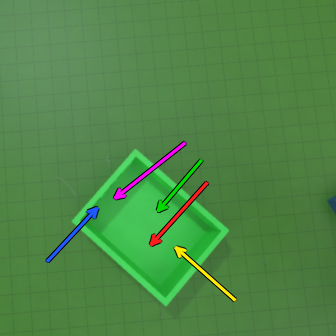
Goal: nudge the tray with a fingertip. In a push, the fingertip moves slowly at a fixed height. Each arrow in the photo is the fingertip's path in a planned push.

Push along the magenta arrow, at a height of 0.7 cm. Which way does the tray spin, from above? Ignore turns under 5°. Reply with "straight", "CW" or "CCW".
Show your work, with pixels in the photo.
The push goes from (184, 143) to (115, 197).
In the photo, it goes mostly left.
The center of mass is at (147, 223).
The push's line passes above the center of mass.
Pushing left, above the center of mass, turns it counterclockwise.
Answer: CCW
